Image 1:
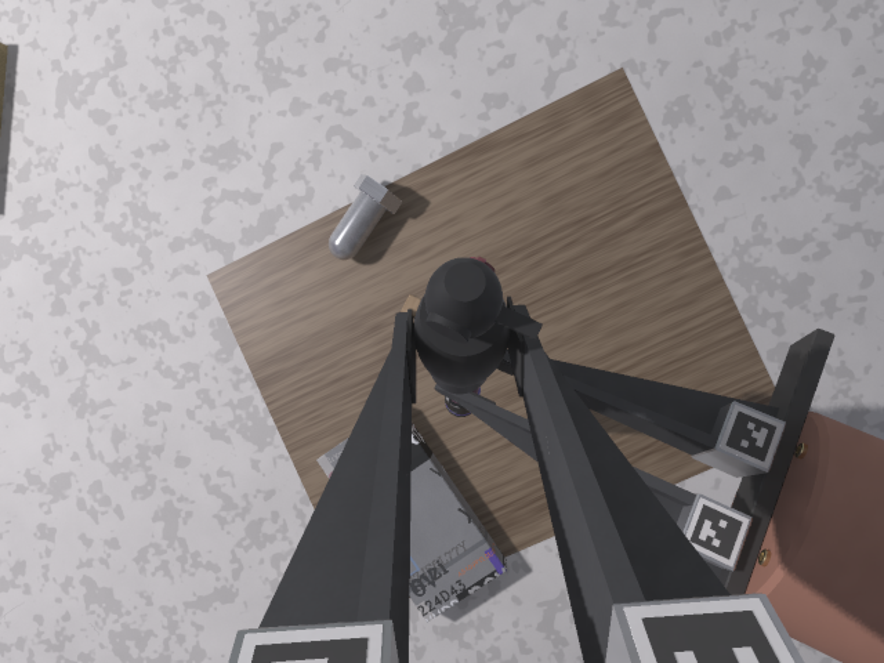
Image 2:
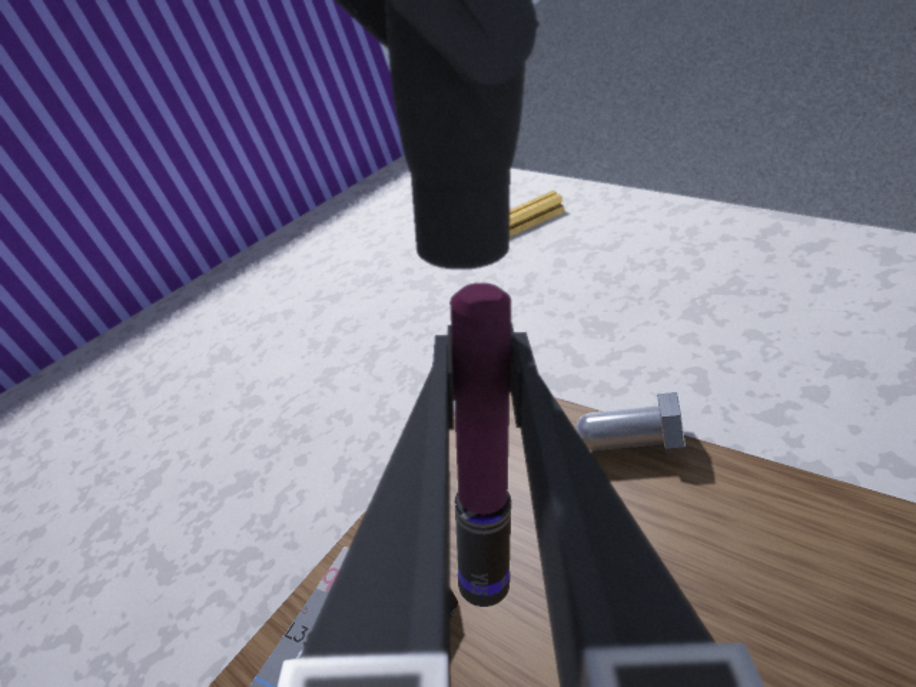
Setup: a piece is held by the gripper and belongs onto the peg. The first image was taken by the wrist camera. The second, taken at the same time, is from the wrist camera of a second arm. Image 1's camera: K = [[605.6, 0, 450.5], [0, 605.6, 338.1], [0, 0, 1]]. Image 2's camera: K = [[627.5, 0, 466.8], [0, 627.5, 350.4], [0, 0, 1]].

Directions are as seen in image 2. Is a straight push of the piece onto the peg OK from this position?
No. Shift the piece 3.6 mm right. Then guide it straight on.

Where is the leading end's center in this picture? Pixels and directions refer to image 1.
[459, 363]

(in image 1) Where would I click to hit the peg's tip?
[465, 360]

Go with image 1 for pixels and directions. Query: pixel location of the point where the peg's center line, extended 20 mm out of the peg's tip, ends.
[467, 347]

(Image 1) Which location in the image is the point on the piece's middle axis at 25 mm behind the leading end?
[460, 346]

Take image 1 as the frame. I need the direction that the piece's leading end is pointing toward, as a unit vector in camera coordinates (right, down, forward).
[0.00, 0.23, 0.97]

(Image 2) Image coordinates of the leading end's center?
[462, 248]

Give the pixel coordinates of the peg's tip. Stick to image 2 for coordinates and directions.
[480, 293]

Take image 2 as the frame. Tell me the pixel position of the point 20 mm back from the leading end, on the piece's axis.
[459, 152]

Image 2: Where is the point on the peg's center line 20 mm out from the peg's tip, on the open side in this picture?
[479, 206]

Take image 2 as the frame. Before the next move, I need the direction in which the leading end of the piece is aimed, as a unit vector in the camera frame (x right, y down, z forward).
[0.02, 0.81, 0.58]

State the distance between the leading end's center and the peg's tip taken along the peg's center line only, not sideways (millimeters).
10.6 mm

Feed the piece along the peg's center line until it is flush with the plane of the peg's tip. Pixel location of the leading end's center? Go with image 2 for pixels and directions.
[464, 292]

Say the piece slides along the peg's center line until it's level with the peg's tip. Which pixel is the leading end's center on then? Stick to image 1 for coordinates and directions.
[459, 369]

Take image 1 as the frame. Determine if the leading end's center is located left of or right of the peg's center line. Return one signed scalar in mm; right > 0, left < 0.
-2.1

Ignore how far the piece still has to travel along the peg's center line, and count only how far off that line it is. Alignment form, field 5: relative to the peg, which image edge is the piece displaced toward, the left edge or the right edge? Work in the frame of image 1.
Left edge
